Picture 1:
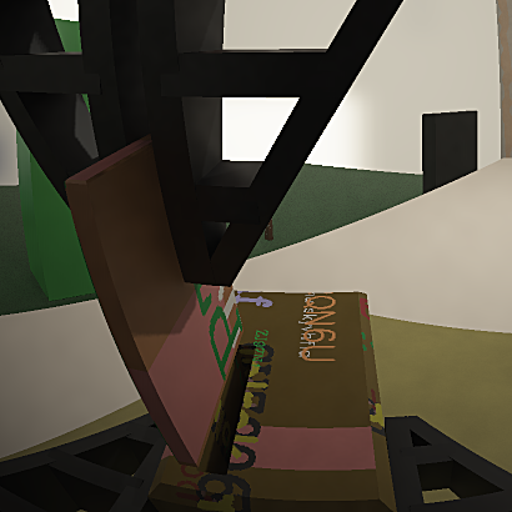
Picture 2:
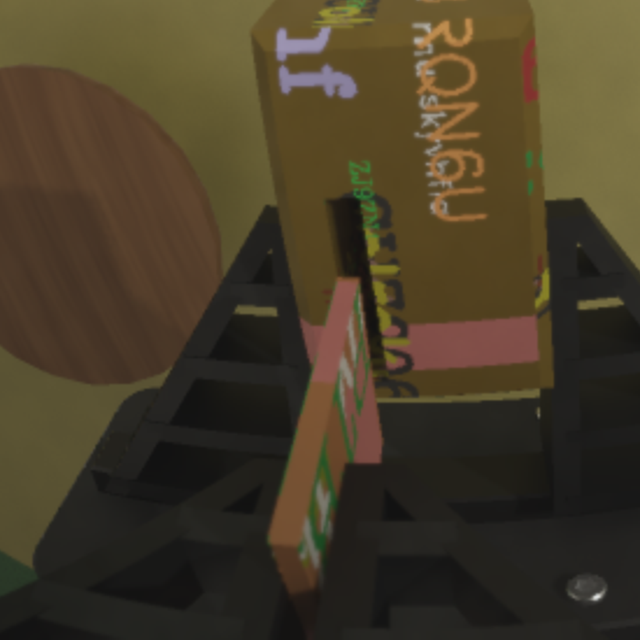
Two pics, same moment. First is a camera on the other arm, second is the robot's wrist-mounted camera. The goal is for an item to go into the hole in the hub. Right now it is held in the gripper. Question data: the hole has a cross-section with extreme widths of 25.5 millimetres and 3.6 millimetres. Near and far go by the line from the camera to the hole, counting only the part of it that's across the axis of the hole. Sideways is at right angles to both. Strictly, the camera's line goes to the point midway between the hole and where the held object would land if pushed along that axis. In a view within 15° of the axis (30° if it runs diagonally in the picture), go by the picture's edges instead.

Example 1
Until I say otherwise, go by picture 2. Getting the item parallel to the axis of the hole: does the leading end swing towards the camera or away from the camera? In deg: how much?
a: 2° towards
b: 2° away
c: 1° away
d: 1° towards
b
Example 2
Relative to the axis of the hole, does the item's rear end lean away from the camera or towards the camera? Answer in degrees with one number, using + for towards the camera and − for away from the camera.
-2
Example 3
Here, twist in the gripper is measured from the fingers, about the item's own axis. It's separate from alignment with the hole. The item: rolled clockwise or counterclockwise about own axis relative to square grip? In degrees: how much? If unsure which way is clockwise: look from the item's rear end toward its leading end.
0°
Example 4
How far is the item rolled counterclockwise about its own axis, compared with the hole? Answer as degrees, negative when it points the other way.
-2
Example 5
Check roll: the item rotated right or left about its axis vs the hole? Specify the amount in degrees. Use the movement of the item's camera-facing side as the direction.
Right, 2°
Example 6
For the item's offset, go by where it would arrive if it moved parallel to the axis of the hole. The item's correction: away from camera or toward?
Toward the camera.
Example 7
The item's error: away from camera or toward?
Away from the camera.
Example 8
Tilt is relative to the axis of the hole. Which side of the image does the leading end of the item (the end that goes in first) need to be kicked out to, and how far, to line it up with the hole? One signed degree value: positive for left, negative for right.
2°
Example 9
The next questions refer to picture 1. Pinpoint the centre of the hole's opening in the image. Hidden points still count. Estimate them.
(229, 401)
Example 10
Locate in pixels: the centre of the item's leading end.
(215, 390)
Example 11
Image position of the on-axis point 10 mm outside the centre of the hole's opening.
(215, 350)
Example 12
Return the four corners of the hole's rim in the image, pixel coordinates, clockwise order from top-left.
(234, 344), (256, 345), (226, 475), (196, 470)
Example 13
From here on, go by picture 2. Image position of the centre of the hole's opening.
(358, 297)
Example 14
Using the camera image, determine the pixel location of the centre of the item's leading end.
(361, 365)
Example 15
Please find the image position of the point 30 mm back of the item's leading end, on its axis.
(317, 605)
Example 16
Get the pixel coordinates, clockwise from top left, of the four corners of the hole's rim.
(324, 198), (360, 197), (389, 381), (357, 381)
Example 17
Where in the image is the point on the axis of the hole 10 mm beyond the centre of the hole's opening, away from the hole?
(348, 355)
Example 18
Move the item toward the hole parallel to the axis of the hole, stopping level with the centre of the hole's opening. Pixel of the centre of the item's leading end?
(366, 326)
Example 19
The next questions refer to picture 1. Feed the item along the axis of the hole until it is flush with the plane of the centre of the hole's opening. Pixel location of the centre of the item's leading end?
(226, 423)
